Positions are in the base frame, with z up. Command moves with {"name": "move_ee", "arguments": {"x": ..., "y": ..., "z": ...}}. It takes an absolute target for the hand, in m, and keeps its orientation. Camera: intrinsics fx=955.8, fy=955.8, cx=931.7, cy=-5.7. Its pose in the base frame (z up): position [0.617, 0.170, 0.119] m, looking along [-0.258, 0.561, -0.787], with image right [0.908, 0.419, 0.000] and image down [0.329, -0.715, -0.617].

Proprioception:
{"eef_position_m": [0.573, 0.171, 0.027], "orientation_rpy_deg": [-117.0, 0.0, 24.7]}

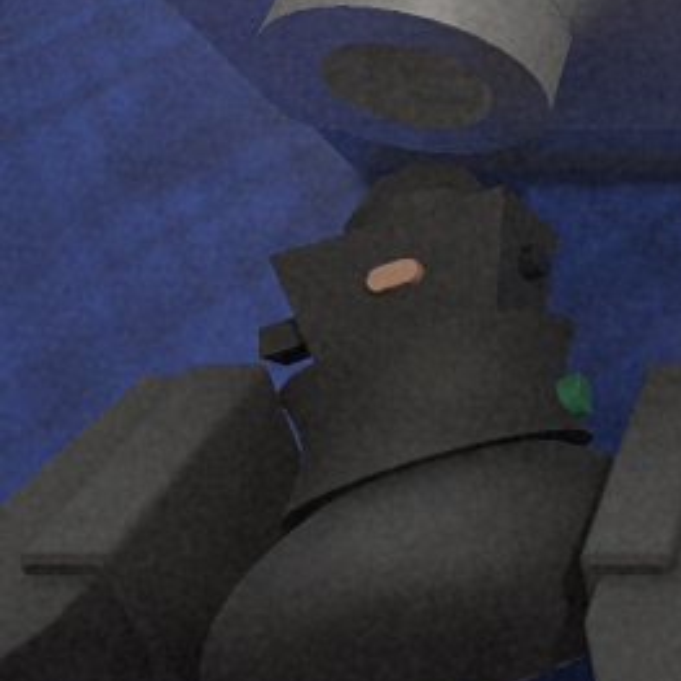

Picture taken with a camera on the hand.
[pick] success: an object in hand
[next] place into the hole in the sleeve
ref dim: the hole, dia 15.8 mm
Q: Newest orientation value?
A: [-117.0, 0.0, 24.7]

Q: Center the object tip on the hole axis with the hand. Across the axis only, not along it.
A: {"name": "move_ee", "arguments": {"x": 0.572, "y": 0.171, "z": 0.034}}
